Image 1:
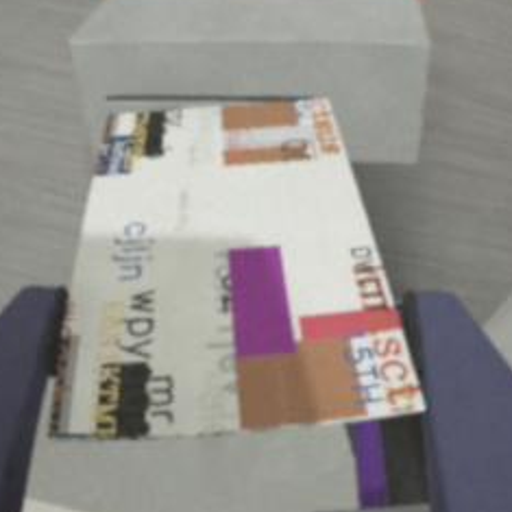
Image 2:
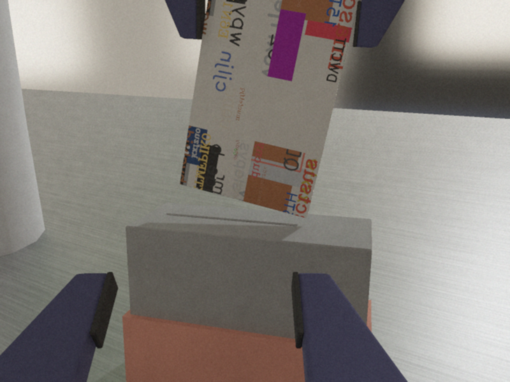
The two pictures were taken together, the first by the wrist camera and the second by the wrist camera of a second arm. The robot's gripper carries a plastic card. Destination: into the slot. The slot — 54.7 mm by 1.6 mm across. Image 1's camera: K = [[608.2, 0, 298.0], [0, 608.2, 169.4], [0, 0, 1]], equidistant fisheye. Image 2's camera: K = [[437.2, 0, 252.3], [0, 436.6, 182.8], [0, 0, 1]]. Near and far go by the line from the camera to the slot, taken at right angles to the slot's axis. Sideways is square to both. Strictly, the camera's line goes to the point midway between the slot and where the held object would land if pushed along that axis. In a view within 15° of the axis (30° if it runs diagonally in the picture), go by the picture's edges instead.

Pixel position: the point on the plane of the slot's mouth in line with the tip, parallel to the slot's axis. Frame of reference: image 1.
[222, 92]
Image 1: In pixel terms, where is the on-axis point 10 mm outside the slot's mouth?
[197, 120]
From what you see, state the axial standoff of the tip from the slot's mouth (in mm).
8
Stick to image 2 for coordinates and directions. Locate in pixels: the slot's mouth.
[228, 219]
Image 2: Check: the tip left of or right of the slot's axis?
Right
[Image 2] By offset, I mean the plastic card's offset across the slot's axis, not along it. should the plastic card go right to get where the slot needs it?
no
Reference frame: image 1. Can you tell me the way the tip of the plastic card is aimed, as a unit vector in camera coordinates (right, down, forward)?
[-0.13, -0.60, 0.79]
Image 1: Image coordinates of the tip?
[217, 107]
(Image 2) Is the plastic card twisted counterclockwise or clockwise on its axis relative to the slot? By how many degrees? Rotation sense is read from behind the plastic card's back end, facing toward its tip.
1° clockwise
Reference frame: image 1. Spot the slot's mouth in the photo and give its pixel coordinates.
[205, 100]
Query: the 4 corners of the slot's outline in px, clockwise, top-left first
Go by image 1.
[108, 97], [309, 98], [309, 104], [109, 102]
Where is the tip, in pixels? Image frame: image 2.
[241, 200]
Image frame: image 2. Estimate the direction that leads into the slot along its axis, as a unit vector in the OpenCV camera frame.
[-0.01, 0.98, 0.22]
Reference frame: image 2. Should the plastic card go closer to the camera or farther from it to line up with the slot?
Closer
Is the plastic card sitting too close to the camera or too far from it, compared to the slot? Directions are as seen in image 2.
Too far
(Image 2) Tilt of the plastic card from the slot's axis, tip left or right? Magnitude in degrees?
10° left
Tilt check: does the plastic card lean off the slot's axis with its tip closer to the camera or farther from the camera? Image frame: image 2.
Farther
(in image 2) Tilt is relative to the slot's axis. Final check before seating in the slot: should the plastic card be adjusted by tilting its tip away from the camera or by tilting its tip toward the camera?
It should be adjusted by tilting its tip 3° toward the camera.
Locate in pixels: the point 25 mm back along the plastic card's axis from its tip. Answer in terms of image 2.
[253, 140]
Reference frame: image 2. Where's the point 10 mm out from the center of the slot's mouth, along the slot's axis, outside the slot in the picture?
[228, 195]
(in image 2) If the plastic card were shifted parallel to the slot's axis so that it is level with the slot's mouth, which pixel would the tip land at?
[241, 218]
